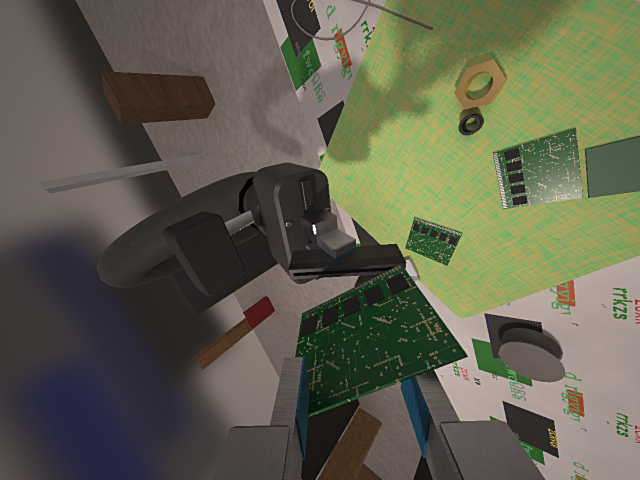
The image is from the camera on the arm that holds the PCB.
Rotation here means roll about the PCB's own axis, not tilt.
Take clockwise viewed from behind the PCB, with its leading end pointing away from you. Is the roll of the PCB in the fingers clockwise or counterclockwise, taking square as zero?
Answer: counterclockwise
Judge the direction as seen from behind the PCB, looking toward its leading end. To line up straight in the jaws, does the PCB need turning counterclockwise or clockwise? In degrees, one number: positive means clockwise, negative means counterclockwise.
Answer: 27
